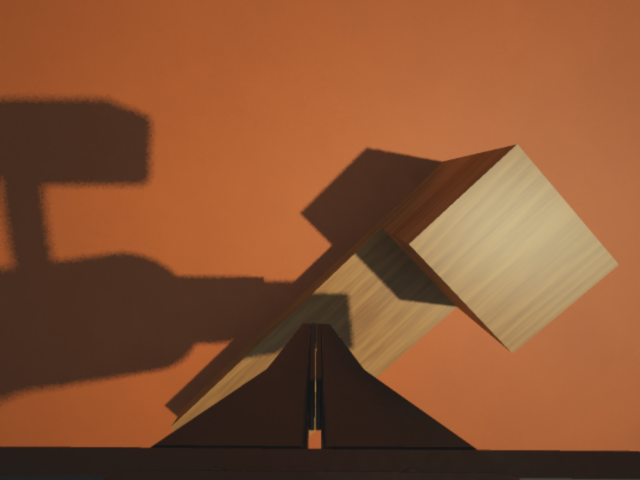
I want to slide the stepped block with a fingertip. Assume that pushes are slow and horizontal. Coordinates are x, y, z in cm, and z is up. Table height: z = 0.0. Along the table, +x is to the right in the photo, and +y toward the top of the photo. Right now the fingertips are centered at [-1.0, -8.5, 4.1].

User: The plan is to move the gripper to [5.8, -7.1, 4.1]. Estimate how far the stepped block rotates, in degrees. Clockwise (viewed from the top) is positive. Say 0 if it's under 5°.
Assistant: 0

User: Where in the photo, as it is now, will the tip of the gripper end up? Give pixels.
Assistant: [523, 305]

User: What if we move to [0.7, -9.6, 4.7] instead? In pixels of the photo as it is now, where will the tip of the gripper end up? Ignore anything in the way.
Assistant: [367, 386]

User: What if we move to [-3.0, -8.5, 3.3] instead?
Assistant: [261, 334]

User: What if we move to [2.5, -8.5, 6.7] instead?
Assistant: [454, 394]

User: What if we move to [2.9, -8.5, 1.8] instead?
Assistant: [411, 317]
